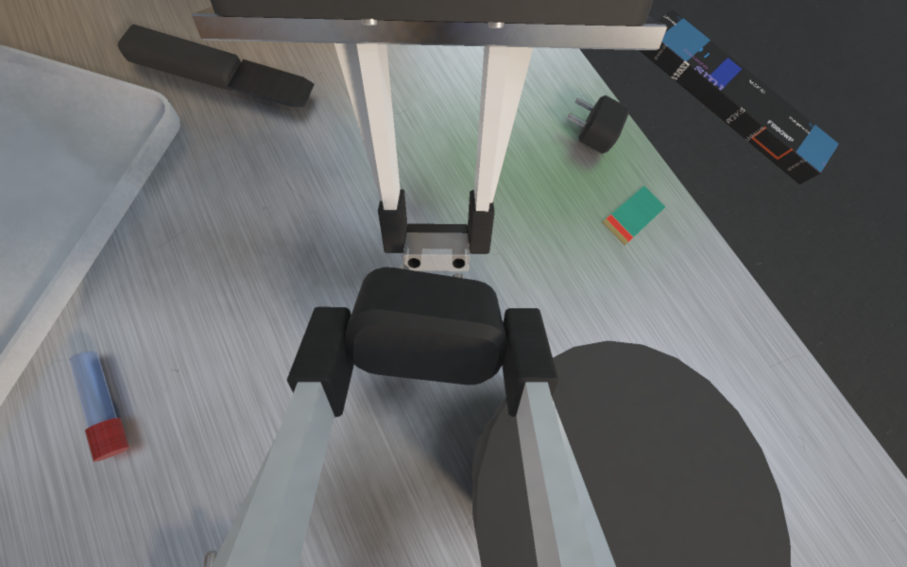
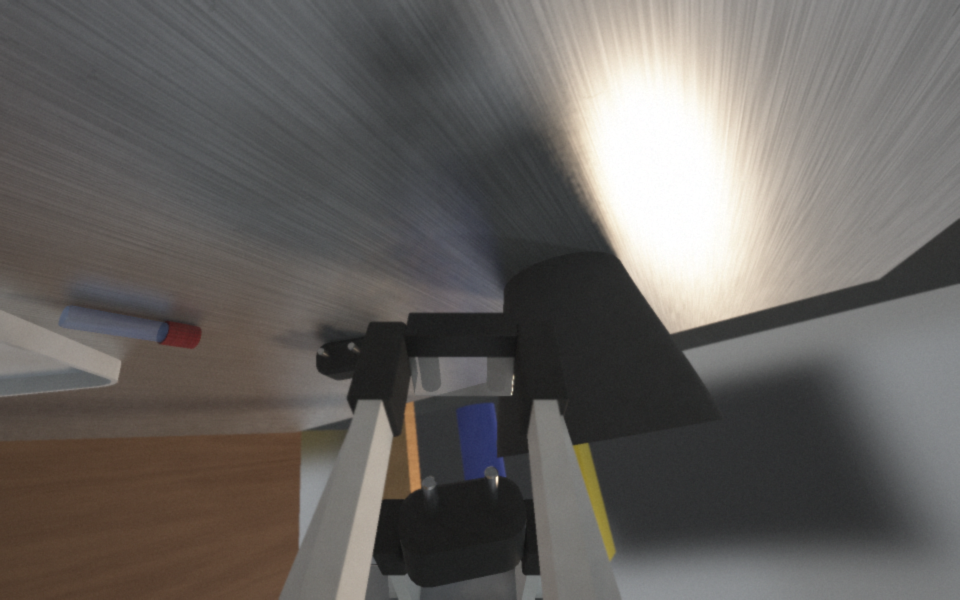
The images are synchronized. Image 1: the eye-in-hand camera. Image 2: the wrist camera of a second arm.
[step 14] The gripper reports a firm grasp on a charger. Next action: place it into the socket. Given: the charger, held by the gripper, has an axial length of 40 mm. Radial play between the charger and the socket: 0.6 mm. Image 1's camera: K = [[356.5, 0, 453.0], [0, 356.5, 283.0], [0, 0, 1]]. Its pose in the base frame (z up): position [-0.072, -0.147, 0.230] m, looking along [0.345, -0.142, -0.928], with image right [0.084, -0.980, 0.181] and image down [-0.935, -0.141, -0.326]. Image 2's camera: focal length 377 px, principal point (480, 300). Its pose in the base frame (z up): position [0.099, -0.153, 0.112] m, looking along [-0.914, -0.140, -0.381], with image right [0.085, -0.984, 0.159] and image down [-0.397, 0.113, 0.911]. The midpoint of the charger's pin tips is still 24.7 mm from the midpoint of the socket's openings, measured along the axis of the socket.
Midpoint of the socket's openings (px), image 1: (436, 263)
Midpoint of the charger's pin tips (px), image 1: (431, 273)
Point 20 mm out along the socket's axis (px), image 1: (435, 296)
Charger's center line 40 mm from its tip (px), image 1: (426, 356)
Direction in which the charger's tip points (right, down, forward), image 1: [-0.03, -0.55, 0.84]
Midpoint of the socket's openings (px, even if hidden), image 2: (463, 384)
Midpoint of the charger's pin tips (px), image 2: (460, 476)
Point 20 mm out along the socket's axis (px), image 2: (465, 423)
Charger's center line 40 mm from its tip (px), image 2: (464, 548)
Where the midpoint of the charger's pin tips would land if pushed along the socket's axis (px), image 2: (457, 431)
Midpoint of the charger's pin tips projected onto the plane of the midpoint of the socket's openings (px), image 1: (433, 233)

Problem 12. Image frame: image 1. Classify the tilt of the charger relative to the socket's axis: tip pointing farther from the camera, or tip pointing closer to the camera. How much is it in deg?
Farther, 9 degrees

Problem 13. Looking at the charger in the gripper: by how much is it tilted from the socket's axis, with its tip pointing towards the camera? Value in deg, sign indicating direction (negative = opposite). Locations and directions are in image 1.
-9

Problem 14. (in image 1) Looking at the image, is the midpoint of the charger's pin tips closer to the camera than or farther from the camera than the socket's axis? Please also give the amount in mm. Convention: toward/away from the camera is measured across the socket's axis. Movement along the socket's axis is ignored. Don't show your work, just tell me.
Closer, 15.3 mm

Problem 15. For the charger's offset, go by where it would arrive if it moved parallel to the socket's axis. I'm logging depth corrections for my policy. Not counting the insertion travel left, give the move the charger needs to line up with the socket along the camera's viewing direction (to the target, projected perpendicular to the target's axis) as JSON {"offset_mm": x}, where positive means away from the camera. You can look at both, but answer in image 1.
{"offset_mm": 15.3}

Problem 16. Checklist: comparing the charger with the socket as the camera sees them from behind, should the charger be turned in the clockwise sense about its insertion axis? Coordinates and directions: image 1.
No

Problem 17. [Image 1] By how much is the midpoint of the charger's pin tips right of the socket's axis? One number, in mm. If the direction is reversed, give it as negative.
-1.9

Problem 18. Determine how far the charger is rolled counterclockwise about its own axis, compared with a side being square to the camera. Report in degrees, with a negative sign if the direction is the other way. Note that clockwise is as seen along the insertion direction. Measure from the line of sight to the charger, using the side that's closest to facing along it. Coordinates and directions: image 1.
-7

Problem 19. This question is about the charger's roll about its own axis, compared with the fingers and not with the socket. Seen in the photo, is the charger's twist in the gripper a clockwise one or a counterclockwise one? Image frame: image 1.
It's a clockwise twist.

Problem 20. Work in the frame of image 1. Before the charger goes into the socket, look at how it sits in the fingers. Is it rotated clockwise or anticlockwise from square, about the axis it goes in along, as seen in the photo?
It's rotated clockwise from square.

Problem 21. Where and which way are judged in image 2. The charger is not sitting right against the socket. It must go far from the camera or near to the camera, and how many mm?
Far from the camera, by 15.2 mm.

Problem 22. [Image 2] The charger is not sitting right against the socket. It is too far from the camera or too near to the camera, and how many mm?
Too near to the camera, by 15.2 mm.
